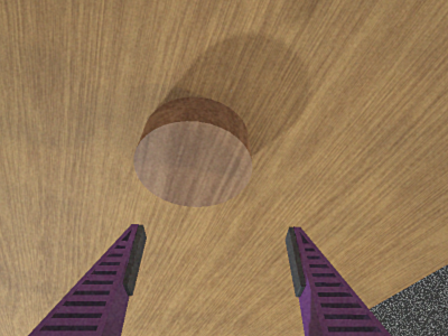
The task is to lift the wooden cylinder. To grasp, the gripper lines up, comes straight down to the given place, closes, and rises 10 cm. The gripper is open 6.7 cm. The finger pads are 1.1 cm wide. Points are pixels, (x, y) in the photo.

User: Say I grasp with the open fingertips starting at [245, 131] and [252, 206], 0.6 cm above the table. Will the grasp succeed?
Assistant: No.
